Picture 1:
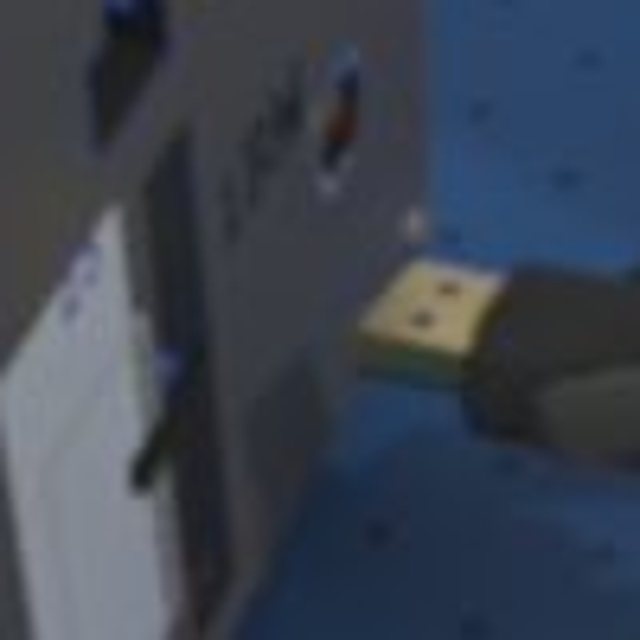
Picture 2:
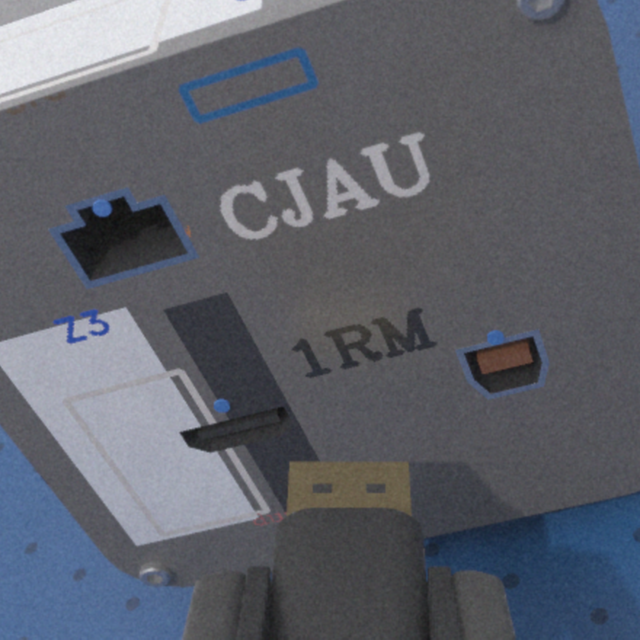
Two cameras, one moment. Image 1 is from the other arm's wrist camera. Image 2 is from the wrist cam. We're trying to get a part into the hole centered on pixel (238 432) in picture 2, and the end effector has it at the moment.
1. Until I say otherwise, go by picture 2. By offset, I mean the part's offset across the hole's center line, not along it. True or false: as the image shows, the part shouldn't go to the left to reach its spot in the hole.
False
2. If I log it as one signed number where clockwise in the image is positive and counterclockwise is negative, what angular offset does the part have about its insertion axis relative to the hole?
19°
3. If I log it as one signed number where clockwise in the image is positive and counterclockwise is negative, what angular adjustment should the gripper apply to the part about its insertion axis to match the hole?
-19°
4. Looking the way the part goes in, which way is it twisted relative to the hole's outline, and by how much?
Clockwise, 19°
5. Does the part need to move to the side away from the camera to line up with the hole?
Yes
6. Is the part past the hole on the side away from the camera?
No
